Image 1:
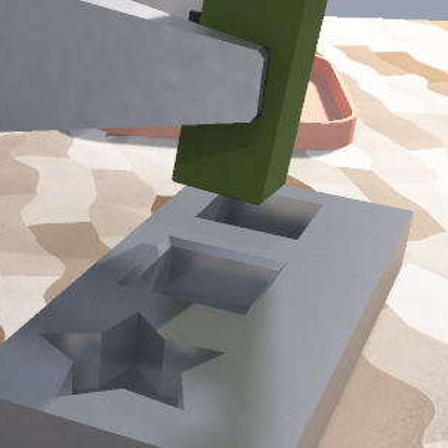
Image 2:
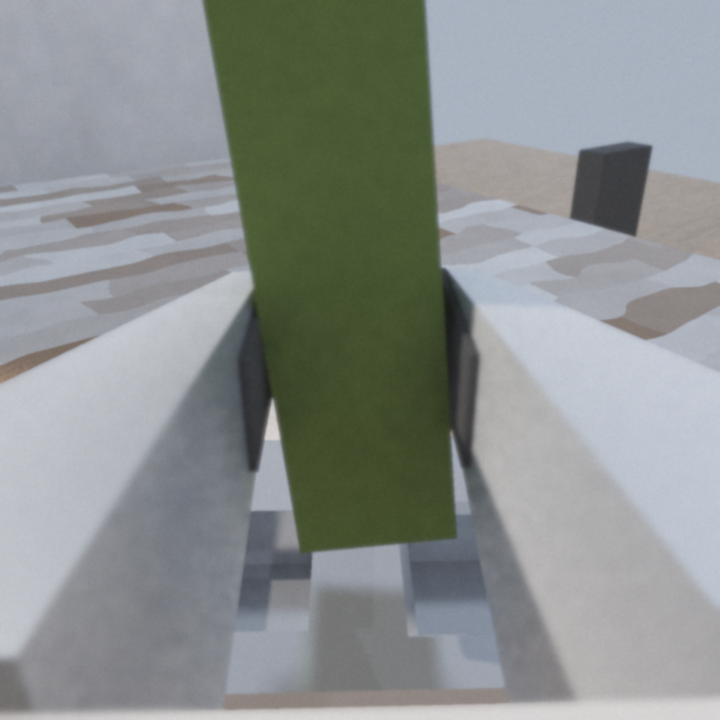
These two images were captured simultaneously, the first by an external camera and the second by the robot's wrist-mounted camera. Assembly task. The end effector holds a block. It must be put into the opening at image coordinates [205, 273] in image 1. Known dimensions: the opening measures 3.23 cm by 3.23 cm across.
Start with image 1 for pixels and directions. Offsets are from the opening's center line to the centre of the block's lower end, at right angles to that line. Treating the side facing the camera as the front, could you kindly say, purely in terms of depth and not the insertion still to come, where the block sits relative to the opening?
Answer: Behind it

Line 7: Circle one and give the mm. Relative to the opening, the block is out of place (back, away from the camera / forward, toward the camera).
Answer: Back, away from the camera, 23.2 mm

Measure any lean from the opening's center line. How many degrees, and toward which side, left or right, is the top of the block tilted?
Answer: 4.8 degrees, right

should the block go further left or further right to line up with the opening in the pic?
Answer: further left

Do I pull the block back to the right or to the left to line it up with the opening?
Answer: left

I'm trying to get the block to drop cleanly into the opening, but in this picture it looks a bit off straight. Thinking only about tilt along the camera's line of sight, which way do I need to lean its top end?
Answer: Toward the camera

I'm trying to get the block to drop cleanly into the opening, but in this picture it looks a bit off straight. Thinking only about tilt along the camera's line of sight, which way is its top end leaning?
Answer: Away from the camera
